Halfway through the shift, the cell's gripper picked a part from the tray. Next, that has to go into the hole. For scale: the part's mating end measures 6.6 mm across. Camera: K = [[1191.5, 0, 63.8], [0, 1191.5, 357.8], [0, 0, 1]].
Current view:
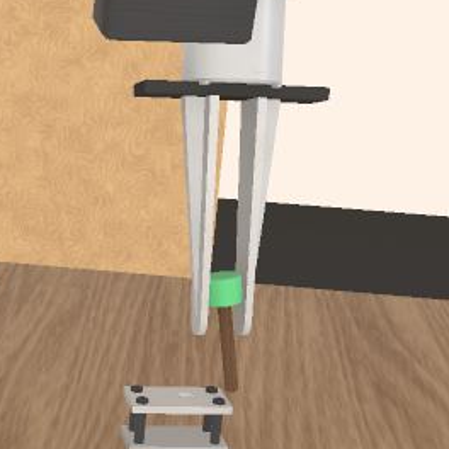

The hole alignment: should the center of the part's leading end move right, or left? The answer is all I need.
Left

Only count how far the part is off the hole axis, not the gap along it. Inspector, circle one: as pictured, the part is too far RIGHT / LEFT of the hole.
Right

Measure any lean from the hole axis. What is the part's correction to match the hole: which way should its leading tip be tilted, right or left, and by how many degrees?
Left, 11 degrees

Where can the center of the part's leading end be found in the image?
[231, 390]

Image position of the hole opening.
[185, 396]

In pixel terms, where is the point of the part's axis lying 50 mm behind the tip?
[223, 291]

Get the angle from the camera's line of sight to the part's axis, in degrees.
72°

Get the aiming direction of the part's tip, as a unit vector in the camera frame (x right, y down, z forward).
[0.12, 0.95, 0.28]

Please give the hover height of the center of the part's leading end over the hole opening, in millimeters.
5 mm

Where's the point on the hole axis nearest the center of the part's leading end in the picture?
[186, 387]

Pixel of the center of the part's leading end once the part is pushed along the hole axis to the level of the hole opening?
[230, 400]

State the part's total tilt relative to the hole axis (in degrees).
11°
